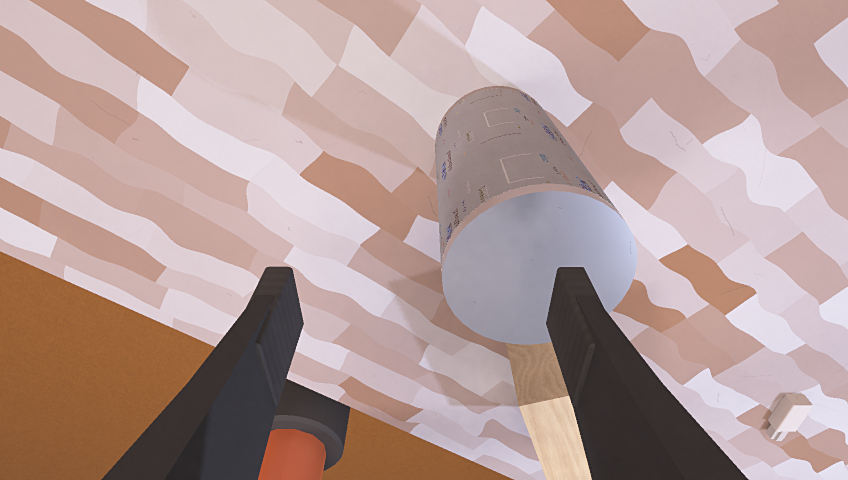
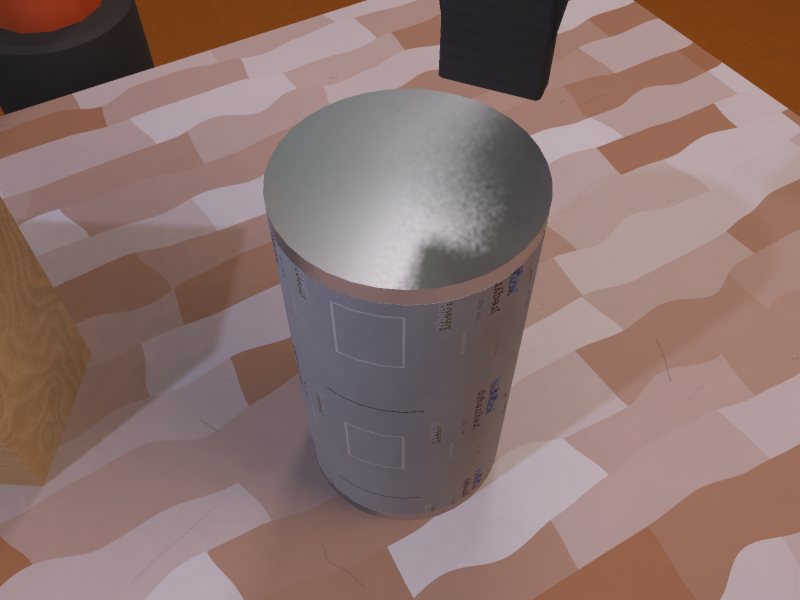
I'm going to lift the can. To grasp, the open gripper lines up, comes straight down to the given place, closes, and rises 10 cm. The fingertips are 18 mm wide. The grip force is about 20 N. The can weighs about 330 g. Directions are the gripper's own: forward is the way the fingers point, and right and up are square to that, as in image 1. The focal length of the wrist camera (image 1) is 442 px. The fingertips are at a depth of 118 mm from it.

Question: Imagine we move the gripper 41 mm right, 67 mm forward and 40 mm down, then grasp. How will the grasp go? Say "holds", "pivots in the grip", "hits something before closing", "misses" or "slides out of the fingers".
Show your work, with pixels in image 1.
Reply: Open fingertips: (441, 265) and (593, 265)
Their height above the table: 85 mm
Way in: clear.
The fingers overlap it by 37 mm from their tips.
Width at the pads: 60 mm
Once gripped, the pads press on it about 15° from head-on.
Weight: about 330 g
Center of mass: (509, 194), 24 mm horizontally from the middle of where it's gripped
The pads can hold that.
Answer: holds
